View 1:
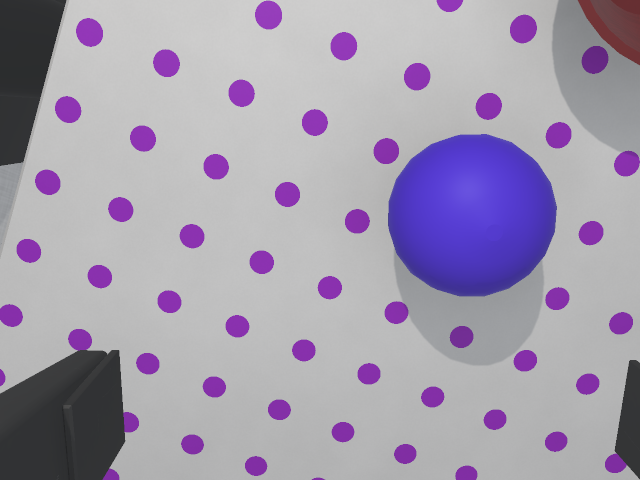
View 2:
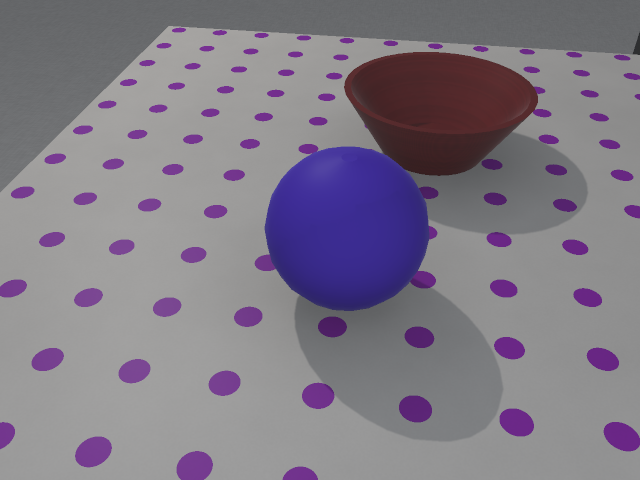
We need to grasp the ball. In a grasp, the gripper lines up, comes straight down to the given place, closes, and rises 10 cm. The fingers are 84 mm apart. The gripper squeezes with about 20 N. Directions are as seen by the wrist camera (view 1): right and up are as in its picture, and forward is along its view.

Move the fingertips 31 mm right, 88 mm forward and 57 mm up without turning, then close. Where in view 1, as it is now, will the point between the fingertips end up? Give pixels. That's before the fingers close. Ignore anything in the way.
(441, 151)

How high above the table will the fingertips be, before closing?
48 mm

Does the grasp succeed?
No.

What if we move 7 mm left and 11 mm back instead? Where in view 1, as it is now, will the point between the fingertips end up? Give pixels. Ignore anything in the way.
(335, 422)

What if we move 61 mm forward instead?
(351, 336)
